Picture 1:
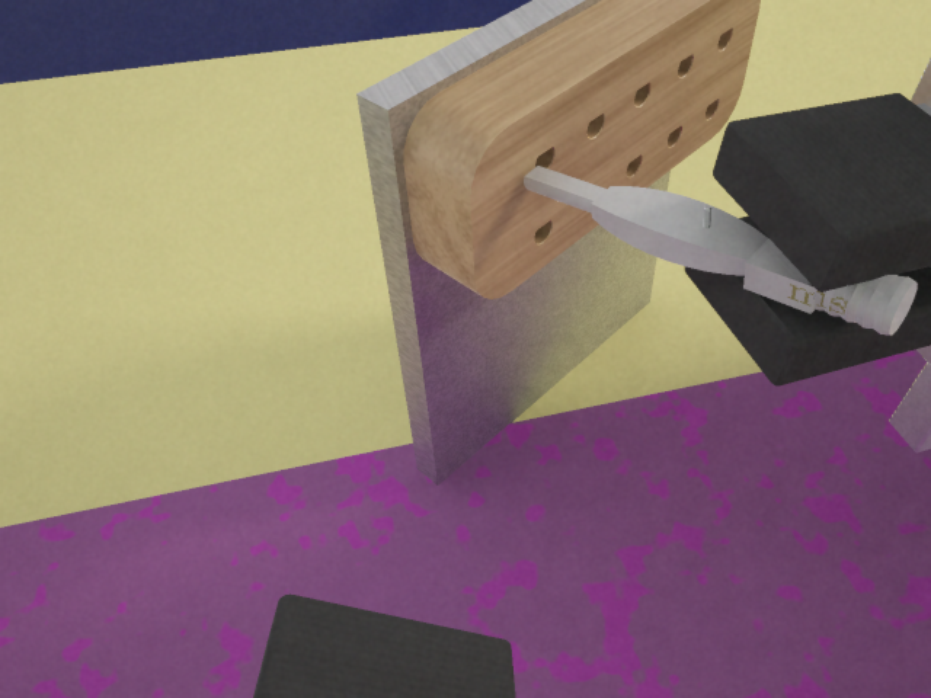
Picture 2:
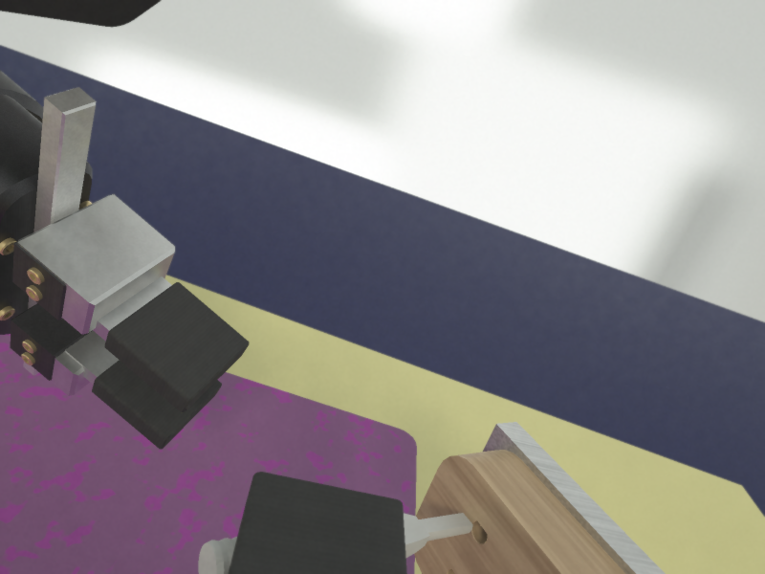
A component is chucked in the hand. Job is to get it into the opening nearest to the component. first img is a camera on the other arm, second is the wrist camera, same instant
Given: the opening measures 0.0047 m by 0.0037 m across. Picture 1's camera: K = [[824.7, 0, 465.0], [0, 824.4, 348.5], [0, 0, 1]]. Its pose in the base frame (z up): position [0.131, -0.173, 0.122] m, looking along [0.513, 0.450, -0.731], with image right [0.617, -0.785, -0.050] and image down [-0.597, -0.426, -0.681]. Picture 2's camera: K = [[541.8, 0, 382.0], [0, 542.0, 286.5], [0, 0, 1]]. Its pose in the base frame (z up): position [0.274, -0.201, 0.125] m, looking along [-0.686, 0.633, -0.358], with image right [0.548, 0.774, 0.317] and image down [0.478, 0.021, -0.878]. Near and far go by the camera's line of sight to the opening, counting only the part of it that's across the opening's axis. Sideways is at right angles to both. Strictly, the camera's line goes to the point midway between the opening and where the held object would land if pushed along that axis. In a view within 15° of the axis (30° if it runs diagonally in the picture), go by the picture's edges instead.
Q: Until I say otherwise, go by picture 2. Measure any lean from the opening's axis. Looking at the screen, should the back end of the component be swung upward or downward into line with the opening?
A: downward

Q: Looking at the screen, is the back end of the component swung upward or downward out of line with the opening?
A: upward

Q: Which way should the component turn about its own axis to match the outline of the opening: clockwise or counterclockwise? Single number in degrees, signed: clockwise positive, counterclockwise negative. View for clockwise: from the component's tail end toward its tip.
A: 2.9

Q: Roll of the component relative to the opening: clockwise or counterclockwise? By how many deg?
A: 2.9 deg counterclockwise

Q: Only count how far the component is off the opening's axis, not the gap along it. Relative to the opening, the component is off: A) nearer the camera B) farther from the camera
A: B

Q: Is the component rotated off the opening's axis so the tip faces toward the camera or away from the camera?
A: away

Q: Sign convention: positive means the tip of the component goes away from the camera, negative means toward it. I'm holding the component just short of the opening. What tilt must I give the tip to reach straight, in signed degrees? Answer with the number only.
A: -6.3
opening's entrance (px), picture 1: [545, 159]
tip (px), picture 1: [531, 177]
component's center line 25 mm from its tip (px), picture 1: [661, 223]
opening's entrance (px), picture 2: [479, 532]
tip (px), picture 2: [465, 522]
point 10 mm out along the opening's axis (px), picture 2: [444, 540]
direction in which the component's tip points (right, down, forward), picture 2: [0.77, 0.15, 0.62]
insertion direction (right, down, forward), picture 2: [0.83, 0.07, 0.55]
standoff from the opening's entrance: 0.3 mm
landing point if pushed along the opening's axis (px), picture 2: [467, 522]
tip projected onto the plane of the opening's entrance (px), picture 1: [530, 176]
